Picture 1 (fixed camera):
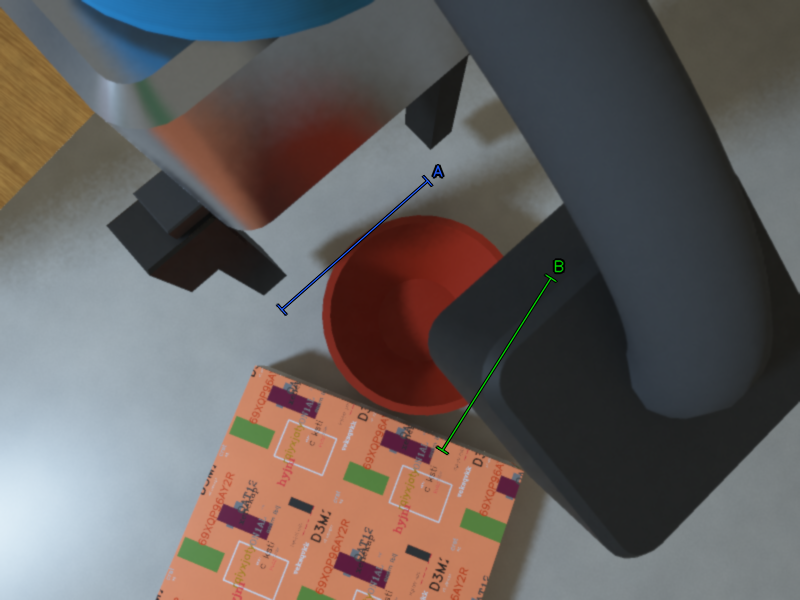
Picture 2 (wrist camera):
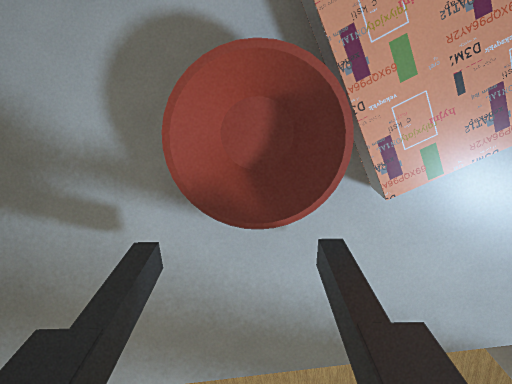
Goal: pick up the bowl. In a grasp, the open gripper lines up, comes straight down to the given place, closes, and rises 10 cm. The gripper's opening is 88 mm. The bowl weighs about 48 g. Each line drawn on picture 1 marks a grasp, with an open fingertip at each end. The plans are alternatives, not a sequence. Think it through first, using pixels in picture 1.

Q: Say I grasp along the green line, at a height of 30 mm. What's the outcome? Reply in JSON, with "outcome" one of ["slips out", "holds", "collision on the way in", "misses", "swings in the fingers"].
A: Open fingertips: (442, 450) and (550, 278)
Way in: clear.
The fingers overlap it by 3 mm from their tips.
They meet a corner or a slope.
That's too steep for friction to hold.
Answer: {"outcome": "slips out"}

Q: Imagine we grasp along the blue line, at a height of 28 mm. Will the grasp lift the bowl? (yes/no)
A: Open fingertips: (281, 309) and (427, 180)
Way in: clear.
The fingers overlap it by 6 mm from their tips.
They meet a corner or a slope.
That's too steep for friction to hold.
Answer: no
